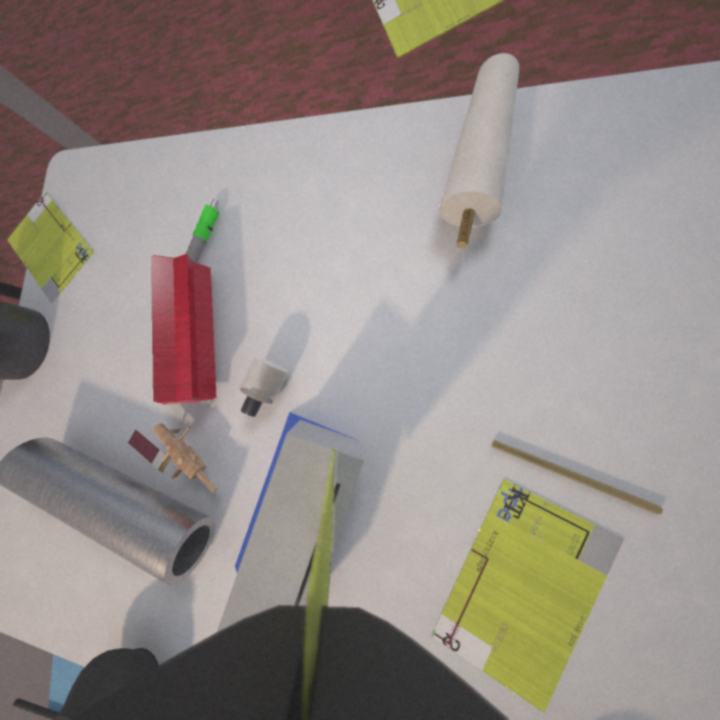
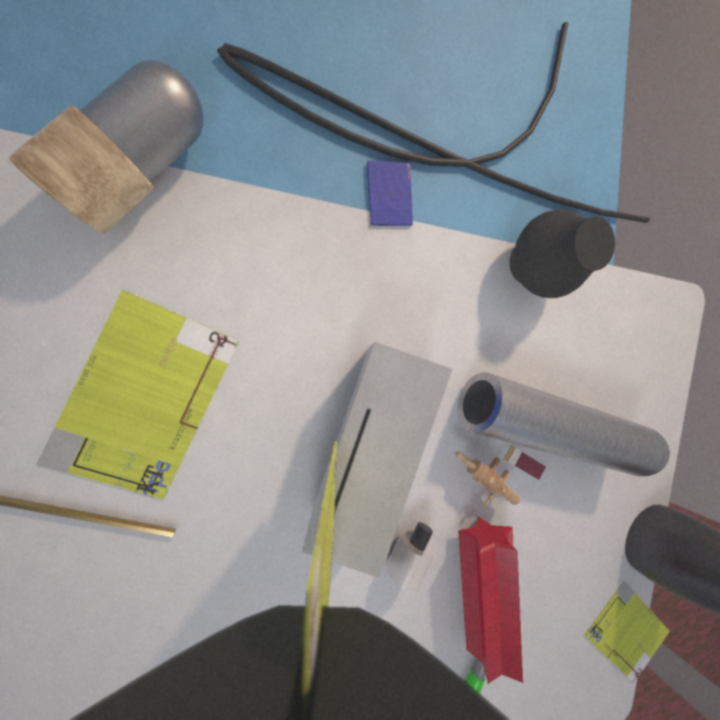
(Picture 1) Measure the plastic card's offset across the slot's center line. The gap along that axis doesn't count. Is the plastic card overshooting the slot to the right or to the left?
right
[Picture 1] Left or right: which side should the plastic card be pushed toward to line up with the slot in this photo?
left
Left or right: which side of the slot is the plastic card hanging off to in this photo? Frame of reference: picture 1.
right
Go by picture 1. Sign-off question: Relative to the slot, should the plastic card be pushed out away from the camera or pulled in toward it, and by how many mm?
Out away from the camera, 15.5 mm
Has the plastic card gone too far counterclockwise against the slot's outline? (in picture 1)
Yes
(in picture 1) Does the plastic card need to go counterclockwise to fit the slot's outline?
No
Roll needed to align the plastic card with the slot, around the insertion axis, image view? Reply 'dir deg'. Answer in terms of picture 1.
cw 17
